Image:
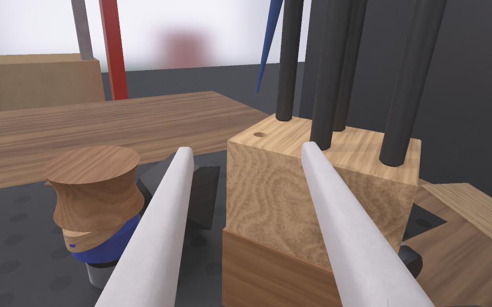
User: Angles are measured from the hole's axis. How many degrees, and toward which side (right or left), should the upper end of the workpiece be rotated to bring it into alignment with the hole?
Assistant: 9° to the left
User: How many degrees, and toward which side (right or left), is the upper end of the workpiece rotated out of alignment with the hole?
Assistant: 9° to the right
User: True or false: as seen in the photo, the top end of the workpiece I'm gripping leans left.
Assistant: False
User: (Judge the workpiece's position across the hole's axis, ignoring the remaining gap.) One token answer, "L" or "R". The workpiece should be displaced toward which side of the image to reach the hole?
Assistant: R
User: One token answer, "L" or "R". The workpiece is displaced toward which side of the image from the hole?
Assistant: L
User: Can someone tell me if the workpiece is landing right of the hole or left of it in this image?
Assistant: It's landing left of it.
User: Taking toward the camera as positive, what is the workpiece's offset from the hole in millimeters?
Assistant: -9.0 mm
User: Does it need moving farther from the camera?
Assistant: No.
